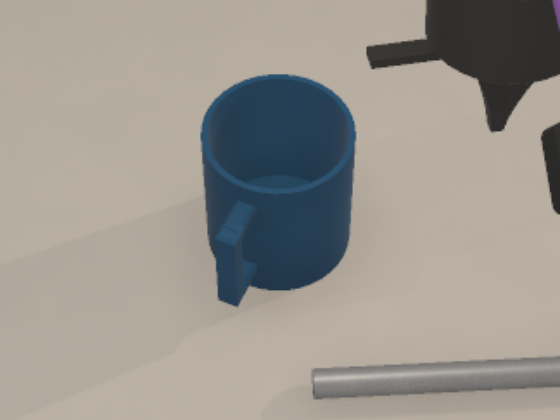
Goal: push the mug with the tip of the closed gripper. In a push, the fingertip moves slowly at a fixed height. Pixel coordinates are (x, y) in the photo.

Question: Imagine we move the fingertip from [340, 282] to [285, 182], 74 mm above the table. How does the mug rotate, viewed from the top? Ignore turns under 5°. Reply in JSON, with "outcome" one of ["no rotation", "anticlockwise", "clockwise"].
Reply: {"outcome": "no rotation"}
